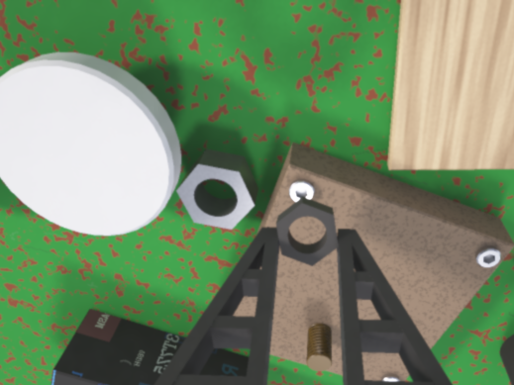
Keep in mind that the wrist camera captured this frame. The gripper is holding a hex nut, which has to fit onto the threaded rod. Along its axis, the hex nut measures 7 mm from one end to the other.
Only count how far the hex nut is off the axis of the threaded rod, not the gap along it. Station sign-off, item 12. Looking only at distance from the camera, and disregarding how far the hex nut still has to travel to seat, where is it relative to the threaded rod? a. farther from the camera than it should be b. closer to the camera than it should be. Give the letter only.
b
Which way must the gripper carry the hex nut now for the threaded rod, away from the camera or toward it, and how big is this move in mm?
Away from the camera, 51.9 mm.
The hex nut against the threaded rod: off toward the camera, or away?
toward the camera
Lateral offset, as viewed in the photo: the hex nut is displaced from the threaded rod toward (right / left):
Left
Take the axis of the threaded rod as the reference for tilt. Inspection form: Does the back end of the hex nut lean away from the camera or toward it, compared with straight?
The back end leans 17° toward the camera.
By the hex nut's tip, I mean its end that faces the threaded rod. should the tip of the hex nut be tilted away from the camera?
no
